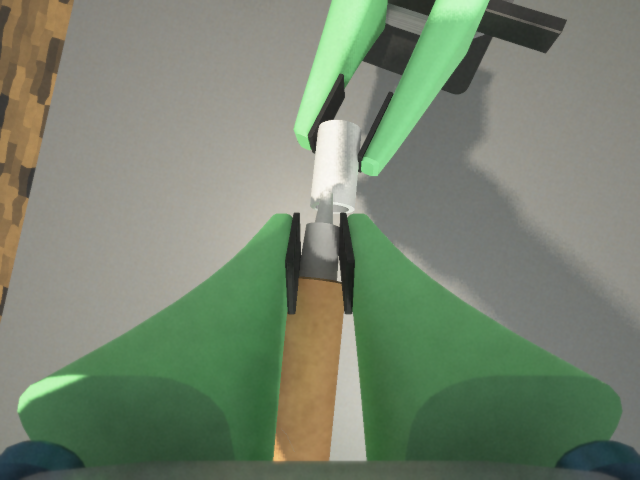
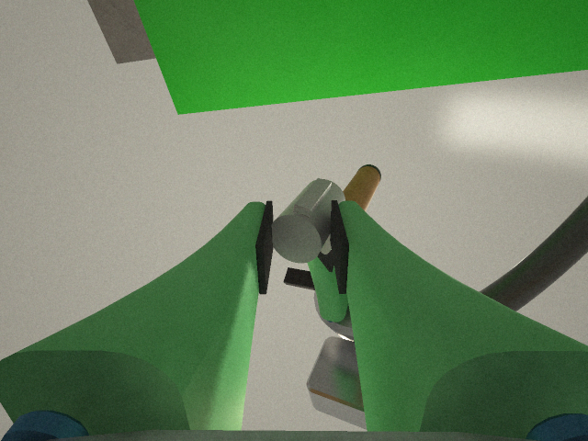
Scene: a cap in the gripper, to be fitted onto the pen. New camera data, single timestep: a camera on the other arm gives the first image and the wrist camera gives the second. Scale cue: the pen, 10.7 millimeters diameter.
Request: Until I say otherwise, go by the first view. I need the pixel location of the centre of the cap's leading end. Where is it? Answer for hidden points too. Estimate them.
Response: (332, 208)
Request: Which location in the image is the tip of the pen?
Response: (327, 193)
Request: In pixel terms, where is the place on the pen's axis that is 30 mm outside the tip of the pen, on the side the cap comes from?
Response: (338, 99)
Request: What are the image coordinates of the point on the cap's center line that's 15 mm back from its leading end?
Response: (336, 166)
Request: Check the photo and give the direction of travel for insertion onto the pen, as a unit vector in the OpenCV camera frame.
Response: [-0.11, 0.97, -0.21]
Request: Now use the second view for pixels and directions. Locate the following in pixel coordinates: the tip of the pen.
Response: (324, 250)
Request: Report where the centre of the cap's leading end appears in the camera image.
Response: (323, 199)
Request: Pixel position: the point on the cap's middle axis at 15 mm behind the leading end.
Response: (310, 218)
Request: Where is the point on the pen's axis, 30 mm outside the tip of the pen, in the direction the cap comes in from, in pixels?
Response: (297, 296)
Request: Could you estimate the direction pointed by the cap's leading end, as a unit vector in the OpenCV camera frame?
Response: [0.36, -0.44, 0.82]
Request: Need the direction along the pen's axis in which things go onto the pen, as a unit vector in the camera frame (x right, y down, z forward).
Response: [0.36, -0.39, 0.85]
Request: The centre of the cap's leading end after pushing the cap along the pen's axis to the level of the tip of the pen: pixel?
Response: (325, 197)
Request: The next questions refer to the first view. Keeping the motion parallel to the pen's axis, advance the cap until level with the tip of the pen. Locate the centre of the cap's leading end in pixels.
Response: (331, 215)
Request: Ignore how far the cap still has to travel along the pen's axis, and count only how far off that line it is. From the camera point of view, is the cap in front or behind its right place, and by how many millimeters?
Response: Behind, 21.6 mm
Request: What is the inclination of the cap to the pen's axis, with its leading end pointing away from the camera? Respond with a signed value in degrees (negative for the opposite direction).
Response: 4
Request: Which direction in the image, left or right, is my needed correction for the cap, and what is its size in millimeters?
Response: Left, 2.0 mm
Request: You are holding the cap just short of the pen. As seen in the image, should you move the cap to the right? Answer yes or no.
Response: No
